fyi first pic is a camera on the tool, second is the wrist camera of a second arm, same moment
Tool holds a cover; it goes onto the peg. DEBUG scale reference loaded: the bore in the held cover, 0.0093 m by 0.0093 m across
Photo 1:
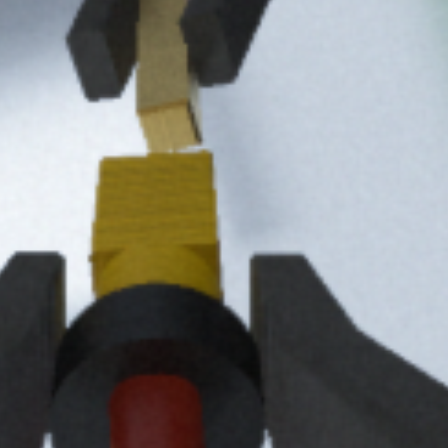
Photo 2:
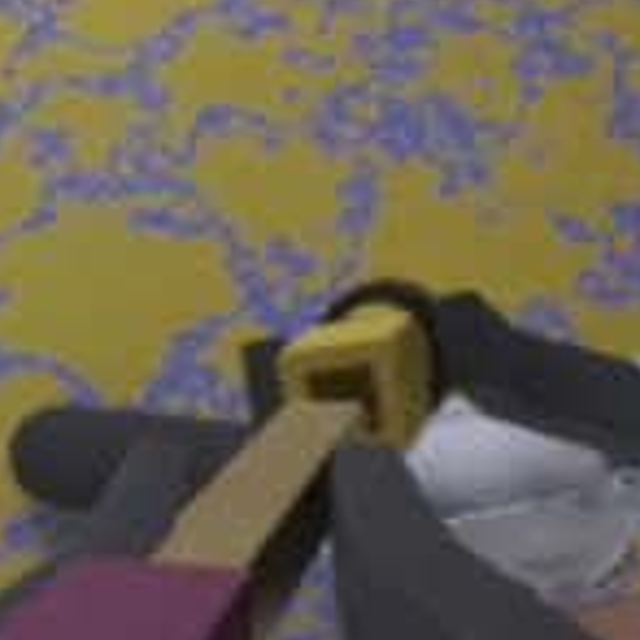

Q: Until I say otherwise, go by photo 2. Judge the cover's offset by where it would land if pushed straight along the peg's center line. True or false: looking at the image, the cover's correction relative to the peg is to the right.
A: True
